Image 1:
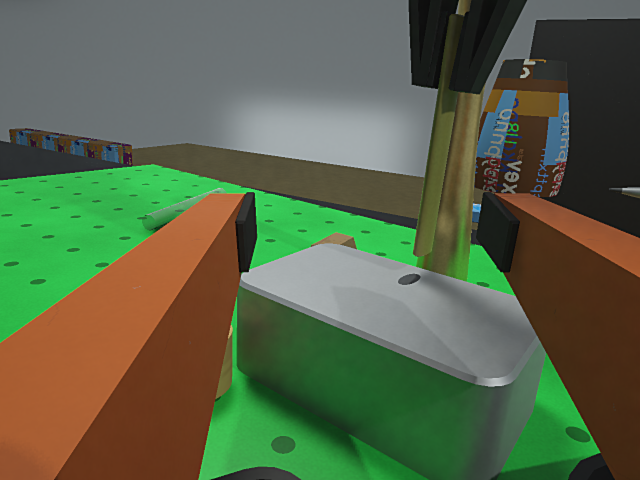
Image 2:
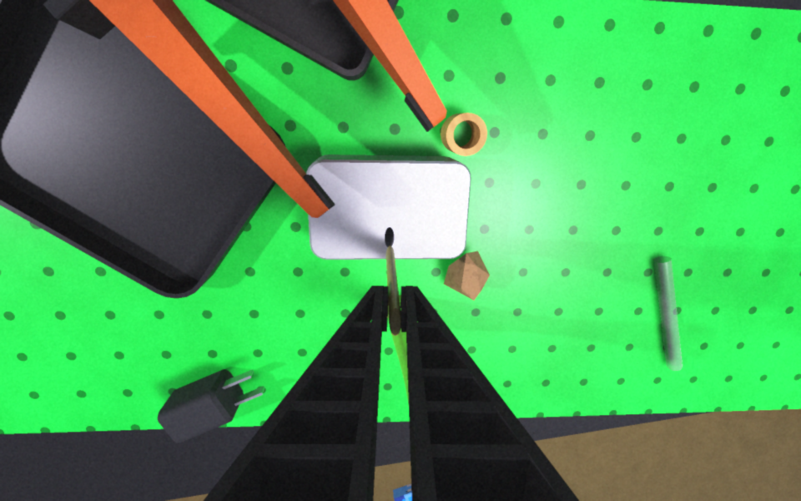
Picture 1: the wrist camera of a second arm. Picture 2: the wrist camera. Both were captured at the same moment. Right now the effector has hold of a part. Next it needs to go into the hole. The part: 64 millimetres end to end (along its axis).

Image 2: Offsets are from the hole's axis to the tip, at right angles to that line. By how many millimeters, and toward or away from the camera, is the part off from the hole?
6.9 mm away from the camera.
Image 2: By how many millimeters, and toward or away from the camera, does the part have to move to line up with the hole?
6.9 mm toward the camera.
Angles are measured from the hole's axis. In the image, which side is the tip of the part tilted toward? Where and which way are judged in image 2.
Right
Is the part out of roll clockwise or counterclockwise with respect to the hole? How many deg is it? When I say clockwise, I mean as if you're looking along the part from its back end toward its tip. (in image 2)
Counterclockwise, 1°
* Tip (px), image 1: (422, 252)
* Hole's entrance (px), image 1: (409, 279)
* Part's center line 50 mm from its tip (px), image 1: (450, 76)
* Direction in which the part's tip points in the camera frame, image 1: [-0.08, 0.95, 0.31]
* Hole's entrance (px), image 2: (389, 237)
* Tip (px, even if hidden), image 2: (390, 255)
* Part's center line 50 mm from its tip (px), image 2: (393, 302)
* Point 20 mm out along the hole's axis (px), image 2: (391, 250)
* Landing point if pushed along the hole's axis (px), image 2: (389, 251)
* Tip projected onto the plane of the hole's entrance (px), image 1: (419, 272)
